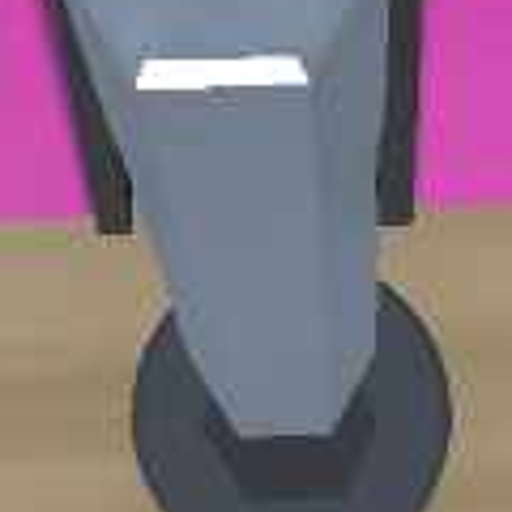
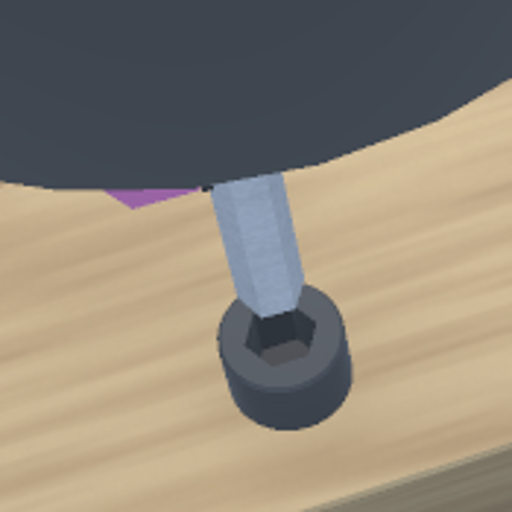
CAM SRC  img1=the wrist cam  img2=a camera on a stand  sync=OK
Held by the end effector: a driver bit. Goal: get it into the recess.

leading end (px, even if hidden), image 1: (282, 355)
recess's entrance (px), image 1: (291, 416)
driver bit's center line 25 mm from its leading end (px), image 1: (263, 233)
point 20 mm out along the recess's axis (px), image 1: (281, 368)
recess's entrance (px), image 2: (280, 334)
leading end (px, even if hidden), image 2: (271, 289)
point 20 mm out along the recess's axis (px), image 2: (256, 236)
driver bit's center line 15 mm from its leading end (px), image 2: (254, 217)
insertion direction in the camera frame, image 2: [0.00, 0.42, 0.91]
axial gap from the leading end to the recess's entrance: 0.012 m
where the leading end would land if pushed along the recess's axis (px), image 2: (284, 344)
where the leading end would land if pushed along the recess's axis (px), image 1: (288, 384)
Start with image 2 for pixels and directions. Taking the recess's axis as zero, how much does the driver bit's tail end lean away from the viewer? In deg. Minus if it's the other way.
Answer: -2
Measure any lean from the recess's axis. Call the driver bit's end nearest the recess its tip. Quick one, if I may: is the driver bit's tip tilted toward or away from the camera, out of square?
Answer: Away
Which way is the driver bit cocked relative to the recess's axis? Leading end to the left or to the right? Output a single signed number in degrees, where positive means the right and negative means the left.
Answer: 0
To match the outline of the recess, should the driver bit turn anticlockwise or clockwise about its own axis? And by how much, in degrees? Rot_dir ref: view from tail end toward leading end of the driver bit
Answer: 2 degrees anticlockwise
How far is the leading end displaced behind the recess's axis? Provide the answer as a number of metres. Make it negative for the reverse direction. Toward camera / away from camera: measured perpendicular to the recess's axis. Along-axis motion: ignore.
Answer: -0.001
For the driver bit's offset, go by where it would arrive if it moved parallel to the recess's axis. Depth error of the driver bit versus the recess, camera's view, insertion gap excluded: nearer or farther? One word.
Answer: nearer
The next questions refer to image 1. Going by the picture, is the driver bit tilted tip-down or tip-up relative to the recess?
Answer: tip-down
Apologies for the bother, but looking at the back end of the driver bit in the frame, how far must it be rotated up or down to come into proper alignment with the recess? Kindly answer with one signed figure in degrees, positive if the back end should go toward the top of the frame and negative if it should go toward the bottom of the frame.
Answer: -2°
